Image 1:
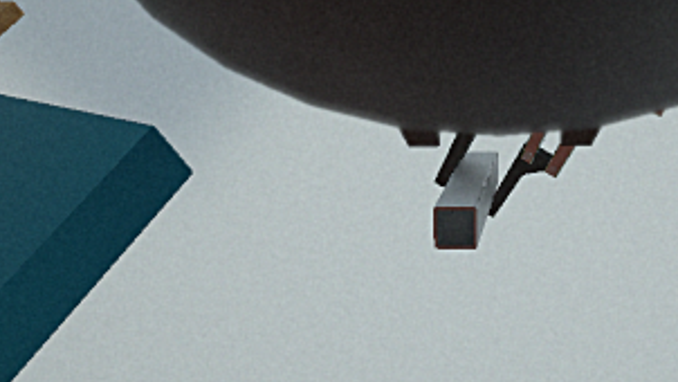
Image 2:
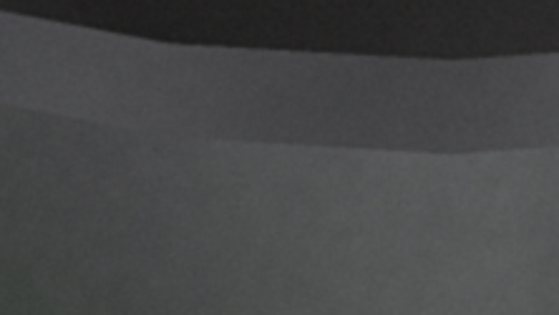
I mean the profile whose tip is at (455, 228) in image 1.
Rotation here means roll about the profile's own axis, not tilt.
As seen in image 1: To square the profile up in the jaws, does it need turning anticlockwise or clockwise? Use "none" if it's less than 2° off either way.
Clockwise
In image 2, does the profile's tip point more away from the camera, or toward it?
Away
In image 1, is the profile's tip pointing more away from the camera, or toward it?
Toward
